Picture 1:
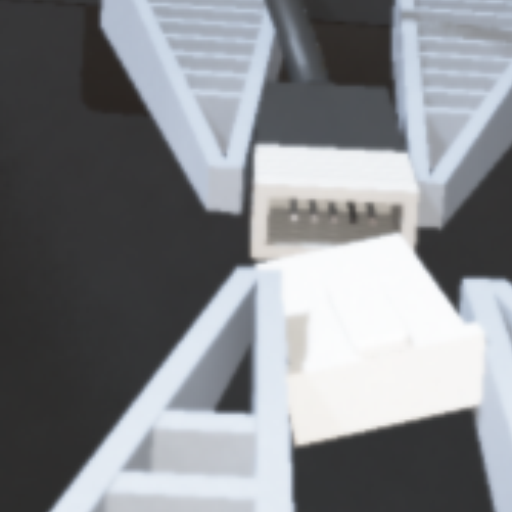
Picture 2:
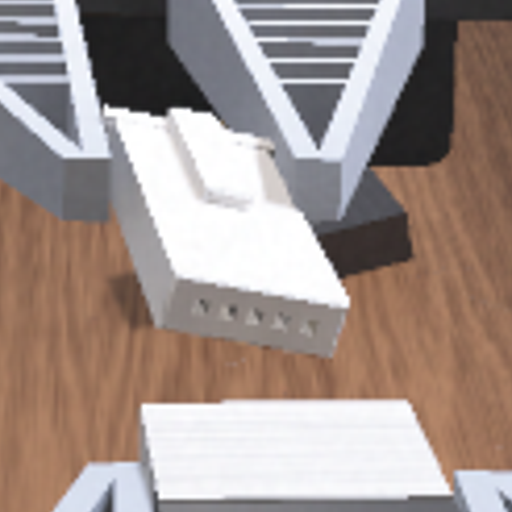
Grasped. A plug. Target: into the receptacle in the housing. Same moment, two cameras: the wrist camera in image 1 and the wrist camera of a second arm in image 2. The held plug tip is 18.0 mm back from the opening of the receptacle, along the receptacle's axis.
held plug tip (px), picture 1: (331, 273)
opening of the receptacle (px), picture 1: (334, 224)
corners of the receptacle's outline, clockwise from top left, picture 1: (268, 196), (403, 204), (400, 252), (265, 245)
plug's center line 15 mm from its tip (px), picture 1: (358, 327)
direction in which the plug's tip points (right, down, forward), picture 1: [-0.11, -0.04, 0.99]
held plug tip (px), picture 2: (255, 317)
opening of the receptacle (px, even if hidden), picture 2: (272, 462)
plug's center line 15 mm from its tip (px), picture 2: (212, 223)
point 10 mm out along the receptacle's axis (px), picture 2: (250, 394)
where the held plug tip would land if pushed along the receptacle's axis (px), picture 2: (294, 430)
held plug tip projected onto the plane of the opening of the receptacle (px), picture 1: (323, 204)
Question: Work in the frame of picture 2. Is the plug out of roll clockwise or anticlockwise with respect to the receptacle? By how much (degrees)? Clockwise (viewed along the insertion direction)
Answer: 14° anticlockwise
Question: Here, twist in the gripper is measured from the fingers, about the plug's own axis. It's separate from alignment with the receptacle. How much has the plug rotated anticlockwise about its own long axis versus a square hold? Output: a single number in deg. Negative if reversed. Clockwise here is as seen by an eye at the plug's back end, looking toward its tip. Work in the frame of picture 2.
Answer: 14
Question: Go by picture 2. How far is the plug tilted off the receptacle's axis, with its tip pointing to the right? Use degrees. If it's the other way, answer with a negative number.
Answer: 3
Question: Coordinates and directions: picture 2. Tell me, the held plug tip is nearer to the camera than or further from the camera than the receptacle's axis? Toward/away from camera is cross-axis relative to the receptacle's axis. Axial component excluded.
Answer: nearer
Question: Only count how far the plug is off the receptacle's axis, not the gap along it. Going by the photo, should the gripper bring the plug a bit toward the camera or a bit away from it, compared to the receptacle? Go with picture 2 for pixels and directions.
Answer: A bit away from the camera, 1.6 mm.
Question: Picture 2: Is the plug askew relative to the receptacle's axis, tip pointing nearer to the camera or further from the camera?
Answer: further
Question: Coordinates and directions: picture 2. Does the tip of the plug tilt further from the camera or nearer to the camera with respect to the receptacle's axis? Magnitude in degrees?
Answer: 7° further
